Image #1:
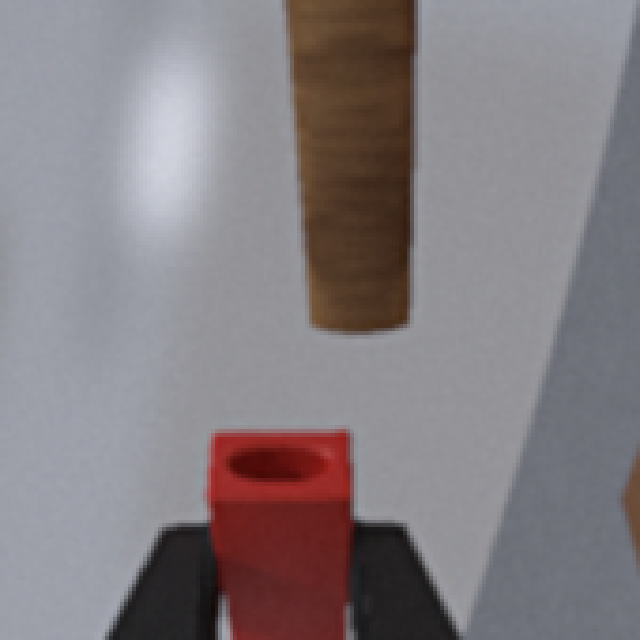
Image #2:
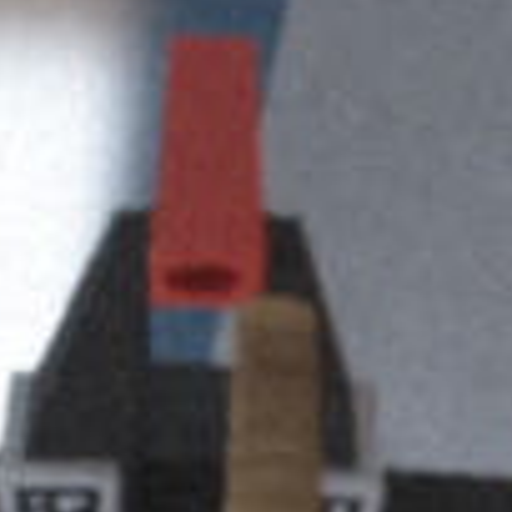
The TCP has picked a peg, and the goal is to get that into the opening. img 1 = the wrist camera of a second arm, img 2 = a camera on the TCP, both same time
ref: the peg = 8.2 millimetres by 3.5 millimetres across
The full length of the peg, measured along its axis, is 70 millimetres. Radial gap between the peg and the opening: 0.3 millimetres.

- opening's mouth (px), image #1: [280, 461]
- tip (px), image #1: [359, 323]
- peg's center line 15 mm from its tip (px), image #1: [356, 163]
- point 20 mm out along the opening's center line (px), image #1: [269, 278]
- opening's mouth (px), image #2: [206, 281]
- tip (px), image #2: [276, 308]
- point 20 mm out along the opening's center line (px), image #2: [206, 395]
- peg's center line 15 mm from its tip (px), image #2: [275, 401]
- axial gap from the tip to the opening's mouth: 1.13 cm
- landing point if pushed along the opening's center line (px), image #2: [272, 248]
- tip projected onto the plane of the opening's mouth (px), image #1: [356, 418]
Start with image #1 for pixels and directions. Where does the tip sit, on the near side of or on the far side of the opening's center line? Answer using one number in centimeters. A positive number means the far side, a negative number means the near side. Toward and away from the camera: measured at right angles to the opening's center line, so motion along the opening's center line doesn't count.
0.50
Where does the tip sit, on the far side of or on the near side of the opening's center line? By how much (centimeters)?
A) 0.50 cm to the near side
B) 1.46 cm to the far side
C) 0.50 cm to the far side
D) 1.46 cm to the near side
C
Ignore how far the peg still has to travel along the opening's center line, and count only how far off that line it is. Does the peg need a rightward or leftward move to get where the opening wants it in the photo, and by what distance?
Leftward, 6.7 mm
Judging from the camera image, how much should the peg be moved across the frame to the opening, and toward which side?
6.7 mm toward the left
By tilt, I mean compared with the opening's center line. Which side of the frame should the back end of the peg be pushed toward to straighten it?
Right
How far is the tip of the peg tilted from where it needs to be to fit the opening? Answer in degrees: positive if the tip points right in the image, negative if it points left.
+2°
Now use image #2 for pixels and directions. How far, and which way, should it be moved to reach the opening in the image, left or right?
7.3 mm left
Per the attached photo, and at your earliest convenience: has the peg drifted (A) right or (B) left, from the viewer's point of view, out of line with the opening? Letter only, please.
A
